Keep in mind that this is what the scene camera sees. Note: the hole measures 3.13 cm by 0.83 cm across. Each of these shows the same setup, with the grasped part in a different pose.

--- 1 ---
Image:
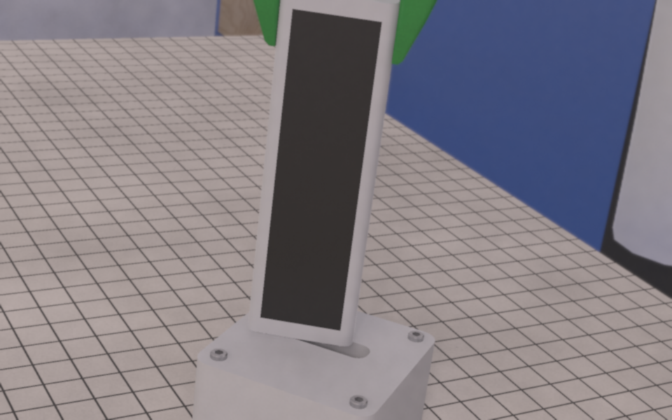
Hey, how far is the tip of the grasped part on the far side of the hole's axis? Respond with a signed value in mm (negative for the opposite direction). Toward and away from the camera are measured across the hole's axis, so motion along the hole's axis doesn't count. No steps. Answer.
1
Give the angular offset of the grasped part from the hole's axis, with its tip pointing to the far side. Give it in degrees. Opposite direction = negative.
0
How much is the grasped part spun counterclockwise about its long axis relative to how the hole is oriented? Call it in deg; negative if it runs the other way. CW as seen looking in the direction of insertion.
17
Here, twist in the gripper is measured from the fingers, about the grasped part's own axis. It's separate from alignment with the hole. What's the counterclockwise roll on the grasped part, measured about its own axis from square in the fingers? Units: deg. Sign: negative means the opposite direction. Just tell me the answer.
0
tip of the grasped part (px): (300, 333)
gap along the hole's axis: 0 mm

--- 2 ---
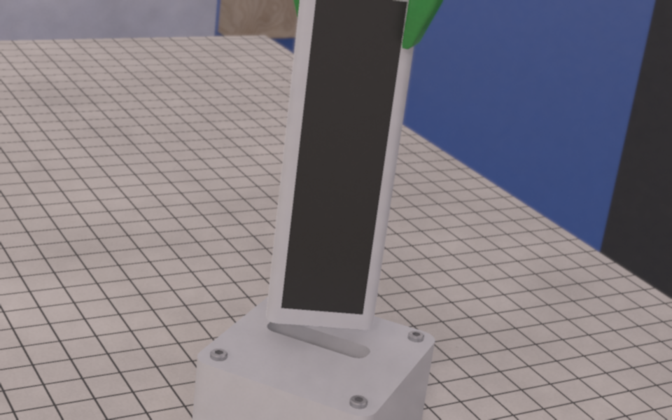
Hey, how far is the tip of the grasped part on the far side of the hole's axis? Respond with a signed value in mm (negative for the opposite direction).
0
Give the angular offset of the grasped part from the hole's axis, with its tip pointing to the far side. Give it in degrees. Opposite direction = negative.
0
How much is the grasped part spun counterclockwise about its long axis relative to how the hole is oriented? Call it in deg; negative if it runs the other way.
27
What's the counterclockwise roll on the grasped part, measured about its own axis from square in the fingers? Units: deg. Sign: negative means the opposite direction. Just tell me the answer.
27
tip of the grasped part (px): (319, 320)
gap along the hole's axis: 6 mm

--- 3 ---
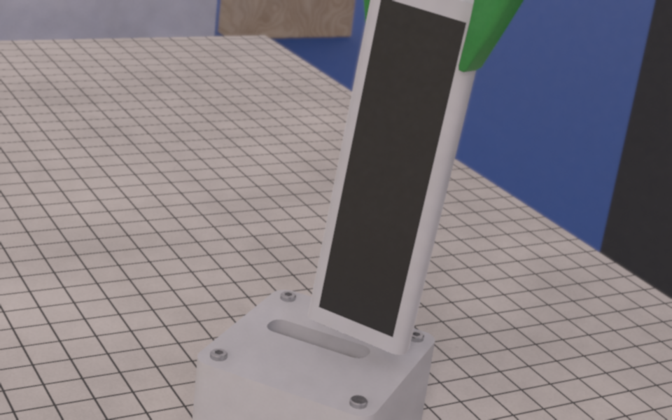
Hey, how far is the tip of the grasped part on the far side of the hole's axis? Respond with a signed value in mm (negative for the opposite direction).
-5
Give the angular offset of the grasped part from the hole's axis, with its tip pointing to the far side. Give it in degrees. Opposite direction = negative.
1
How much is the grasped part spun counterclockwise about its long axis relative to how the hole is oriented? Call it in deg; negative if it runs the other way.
-2
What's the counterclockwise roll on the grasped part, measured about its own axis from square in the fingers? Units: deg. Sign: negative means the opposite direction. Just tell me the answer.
19
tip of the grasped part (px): (357, 332)
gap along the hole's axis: 6 mm
